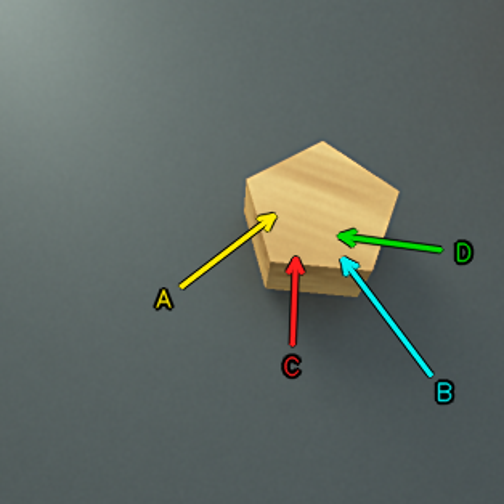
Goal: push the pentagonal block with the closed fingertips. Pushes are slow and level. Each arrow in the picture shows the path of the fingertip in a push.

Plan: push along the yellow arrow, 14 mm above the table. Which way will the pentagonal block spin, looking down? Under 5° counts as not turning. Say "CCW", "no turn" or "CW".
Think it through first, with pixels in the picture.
The push goes from [181, 286] to [273, 216].
In the picture, it goes mostly right.
The center of mass is at [316, 222]. Projected to the push's height, it's at [319, 214].
The push's line passes above the center of mass.
Pushing right, above the center of mass, turns it clockwise.
Answer: CW
